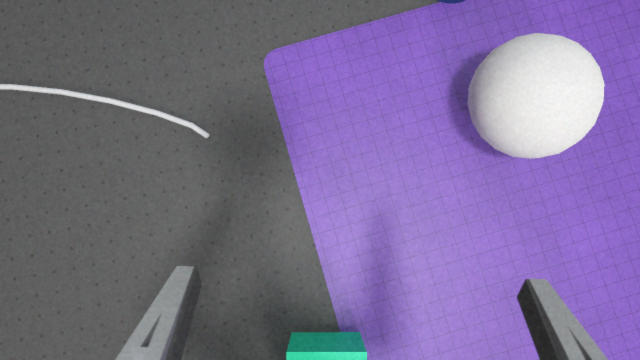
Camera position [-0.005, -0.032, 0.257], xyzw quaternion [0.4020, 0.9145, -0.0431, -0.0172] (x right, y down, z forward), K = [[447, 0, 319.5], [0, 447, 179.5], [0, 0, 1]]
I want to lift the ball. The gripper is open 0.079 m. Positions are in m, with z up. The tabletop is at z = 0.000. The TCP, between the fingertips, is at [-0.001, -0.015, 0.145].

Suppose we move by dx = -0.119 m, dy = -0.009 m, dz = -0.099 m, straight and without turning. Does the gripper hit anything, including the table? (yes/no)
yes

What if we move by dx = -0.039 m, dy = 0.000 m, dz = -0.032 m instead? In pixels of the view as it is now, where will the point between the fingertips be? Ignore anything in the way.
[432, 178]

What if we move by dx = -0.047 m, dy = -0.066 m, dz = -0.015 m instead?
[296, 5]

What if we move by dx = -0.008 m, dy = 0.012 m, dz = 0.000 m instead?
[418, 290]

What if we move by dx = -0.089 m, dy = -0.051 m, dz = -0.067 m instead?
[397, 15]
